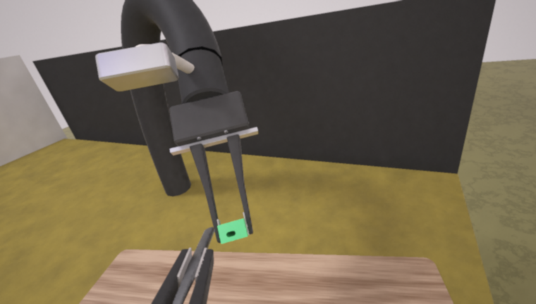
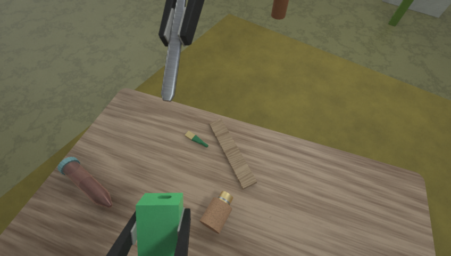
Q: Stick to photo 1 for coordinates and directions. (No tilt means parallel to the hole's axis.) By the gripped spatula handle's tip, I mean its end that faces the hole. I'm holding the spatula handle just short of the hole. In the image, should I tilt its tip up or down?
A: Down
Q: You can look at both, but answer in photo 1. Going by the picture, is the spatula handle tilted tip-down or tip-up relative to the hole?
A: tip-up
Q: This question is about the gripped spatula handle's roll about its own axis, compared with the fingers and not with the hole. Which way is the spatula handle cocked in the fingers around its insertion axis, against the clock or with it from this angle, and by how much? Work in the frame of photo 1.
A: Against the clock, 20°
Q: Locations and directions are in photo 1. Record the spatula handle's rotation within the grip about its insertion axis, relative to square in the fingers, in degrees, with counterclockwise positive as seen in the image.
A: +20°
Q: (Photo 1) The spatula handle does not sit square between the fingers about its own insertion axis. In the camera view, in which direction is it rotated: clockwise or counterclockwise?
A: Counterclockwise
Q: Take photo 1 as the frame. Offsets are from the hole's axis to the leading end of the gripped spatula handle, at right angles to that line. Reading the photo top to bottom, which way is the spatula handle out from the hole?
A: Toward the top
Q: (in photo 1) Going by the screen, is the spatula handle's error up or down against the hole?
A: The error is up on the screen.
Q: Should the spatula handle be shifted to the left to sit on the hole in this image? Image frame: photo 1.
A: No
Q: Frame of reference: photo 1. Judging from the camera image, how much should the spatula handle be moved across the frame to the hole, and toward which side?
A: 8.7 mm toward the right
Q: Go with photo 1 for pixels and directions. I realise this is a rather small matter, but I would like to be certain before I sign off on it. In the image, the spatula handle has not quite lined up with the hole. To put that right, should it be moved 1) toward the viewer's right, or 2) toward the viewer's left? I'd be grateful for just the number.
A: 1
